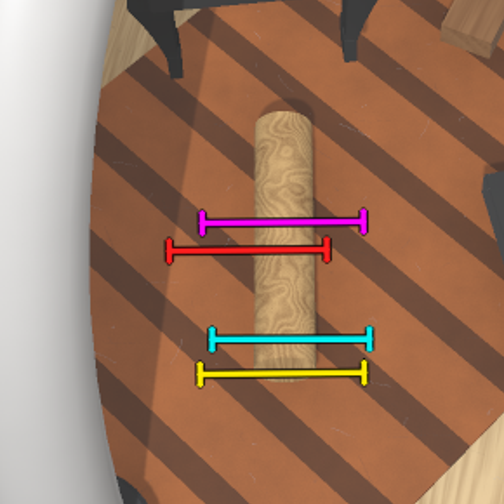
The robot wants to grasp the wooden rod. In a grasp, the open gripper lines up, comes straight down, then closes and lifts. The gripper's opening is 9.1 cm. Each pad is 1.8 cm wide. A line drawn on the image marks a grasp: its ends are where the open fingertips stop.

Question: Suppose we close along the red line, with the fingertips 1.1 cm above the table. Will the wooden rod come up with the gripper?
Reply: Yes
